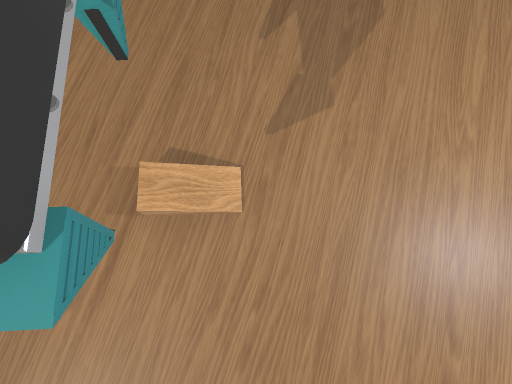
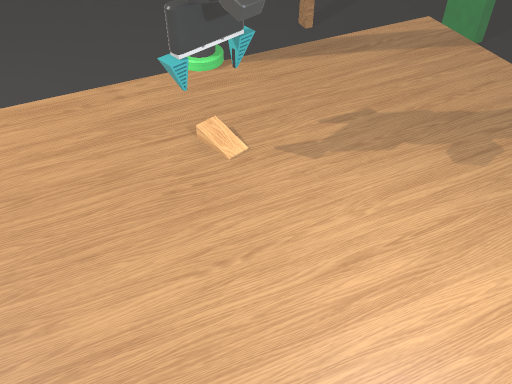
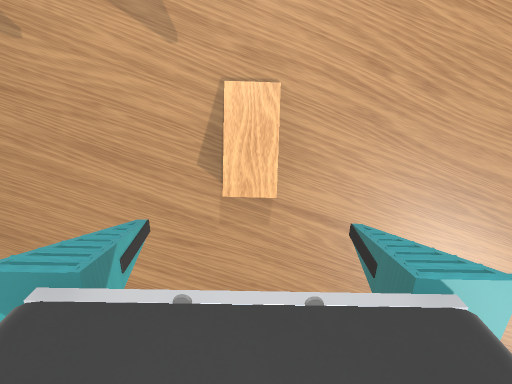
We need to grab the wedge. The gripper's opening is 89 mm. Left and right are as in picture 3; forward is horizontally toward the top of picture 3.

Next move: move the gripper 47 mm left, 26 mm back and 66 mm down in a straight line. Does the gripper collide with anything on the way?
No.
